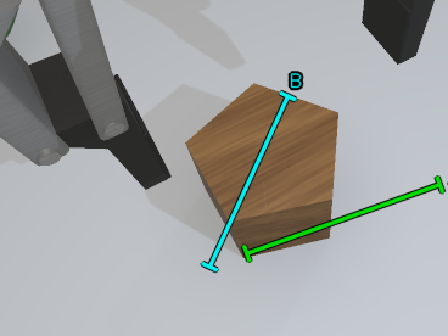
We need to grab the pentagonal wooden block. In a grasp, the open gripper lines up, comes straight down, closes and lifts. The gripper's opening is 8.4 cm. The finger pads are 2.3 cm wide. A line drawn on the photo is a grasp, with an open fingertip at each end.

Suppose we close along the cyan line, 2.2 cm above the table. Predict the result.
It's held firmly, and lifts cleanly.
